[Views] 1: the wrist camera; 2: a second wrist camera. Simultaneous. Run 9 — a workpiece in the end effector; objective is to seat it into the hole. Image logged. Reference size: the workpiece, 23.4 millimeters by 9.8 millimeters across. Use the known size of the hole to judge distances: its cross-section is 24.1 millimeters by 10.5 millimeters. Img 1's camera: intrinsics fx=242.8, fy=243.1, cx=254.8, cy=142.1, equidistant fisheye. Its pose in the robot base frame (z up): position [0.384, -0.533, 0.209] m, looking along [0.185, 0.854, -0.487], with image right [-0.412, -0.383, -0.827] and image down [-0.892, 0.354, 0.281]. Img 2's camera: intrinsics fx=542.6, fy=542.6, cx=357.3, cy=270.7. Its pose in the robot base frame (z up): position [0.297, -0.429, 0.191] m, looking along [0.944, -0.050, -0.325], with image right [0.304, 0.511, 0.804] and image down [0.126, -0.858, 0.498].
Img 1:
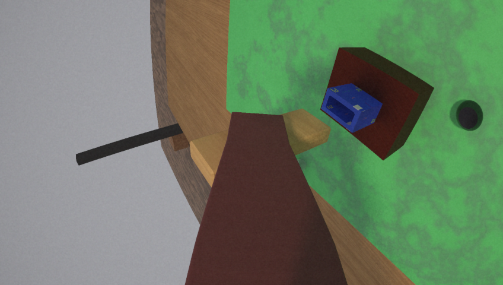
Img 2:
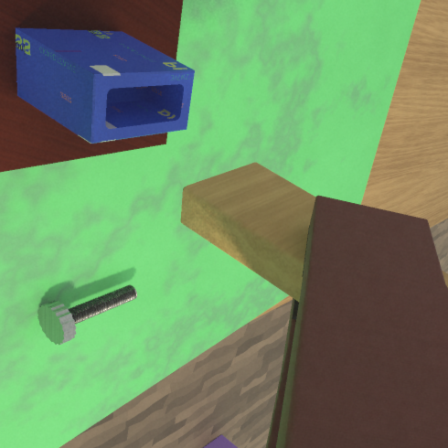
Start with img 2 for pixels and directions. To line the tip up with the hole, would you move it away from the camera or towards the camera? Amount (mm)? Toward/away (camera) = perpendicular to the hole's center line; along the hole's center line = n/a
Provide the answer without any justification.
away, 5 mm
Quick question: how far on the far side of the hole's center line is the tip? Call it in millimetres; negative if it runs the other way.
-5
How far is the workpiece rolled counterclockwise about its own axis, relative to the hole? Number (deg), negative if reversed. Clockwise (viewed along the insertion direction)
5
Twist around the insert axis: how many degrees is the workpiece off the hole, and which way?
5°, counterclockwise
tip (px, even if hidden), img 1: [315, 124]
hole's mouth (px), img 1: [339, 110]
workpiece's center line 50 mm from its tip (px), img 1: [237, 151]
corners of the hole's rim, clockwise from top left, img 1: [329, 94], [355, 113], [349, 126], [325, 107]
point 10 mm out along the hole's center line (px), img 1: [330, 113]
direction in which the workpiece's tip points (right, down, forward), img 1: [0.83, -0.28, 0.49]
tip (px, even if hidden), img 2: [218, 189]
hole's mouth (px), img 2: [146, 105]
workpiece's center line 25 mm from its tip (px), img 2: [300, 241]
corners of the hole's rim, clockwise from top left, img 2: [107, 88], [184, 83], [179, 119], [105, 129]
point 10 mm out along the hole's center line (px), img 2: [173, 121]
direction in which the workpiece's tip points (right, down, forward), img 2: [-0.80, -0.50, 0.33]
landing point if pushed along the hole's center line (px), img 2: [115, 125]
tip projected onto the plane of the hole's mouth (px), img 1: [351, 111]
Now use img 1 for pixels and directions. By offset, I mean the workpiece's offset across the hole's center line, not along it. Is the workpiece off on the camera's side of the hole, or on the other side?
the camera's side
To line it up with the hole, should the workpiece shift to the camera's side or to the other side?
the other side
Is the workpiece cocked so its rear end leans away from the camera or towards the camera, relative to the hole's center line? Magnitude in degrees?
0 degrees
